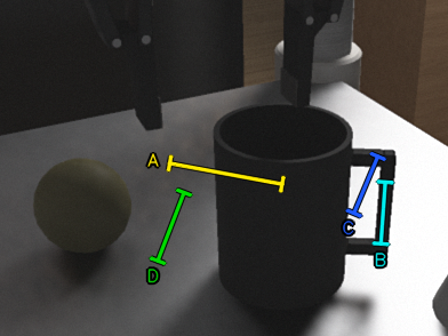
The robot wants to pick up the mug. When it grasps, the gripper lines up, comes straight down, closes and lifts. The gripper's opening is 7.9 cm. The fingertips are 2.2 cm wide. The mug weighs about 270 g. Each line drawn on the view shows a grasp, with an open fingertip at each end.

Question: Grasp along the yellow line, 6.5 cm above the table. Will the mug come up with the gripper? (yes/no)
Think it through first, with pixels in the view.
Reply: Open fingertips: (169, 163) and (282, 184)
Way in: clear.
The fingers overlap it by 4.0 cm from their tips.
Width at the pads: 0.5 cm
Once gripped, the pads press on it head-on.
Weight: about 270 g
Center of mass: (291, 215), 4.6 cm horizontally from the middle of where it's gripped
The pads can hold that.
Answer: yes
